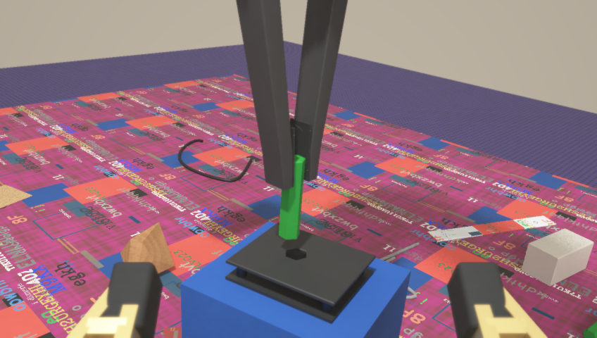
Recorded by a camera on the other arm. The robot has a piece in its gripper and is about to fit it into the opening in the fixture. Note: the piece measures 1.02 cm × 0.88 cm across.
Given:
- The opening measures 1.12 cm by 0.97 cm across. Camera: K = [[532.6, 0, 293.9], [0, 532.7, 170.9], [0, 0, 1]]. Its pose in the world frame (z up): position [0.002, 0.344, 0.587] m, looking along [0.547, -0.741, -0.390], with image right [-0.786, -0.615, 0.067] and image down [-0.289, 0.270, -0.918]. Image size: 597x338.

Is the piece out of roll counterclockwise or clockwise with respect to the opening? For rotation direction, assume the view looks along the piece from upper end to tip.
clockwise
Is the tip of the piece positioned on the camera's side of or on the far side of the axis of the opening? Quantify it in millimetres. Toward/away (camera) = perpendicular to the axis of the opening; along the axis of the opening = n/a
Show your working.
Tip at x=289, y=235, opening at x=296, y=253
Gap along the axis ≈ 7.8 mm
Pushed straight in, it lands at x=288, y=249
Its miss has a component of 3.2 px away from the camera
Scale that way ≈ 1.1 px/mm
Offset = 3.2 / 1.1 = 2.9 mm
=> far side, 2.9 mm
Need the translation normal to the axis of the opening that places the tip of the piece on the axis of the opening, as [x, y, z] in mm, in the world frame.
[-5.0, 0.0, 0.0]
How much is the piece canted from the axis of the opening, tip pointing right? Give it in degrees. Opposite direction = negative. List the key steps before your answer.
Tip at x=289, y=235
20 mm back along its center line: x=291, y=197
If it were straight, that would be at x=291, y=197
The difference has a component of 0.0 px right
At about 2.16 px/mm, that's 0.0 / 2.16 = 0.0 mm
Its upper end leans asin(0.0 / 20) = 0° that way
=> 0
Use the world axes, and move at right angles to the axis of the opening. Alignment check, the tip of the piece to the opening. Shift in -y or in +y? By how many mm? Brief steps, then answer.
Move right ≈ 4.0 mm, along [-0.81, -0.59, 0.00]
Move away from the camera ≈ -2.9 mm, along [0.59, -0.81, 0.00]
y: 4.0 × -0.59 + -2.9 × -0.81 = 0.0 mm
=> 0.0 mm
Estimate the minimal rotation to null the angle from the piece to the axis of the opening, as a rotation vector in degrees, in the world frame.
[0, 0, 0]
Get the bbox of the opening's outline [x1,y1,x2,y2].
[285, 247, 306, 259]
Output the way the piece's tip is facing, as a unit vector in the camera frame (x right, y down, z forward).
[-0.07, 0.92, 0.39]
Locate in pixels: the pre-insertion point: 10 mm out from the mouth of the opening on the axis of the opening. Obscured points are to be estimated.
x=297, y=235
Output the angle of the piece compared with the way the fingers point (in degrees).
3°
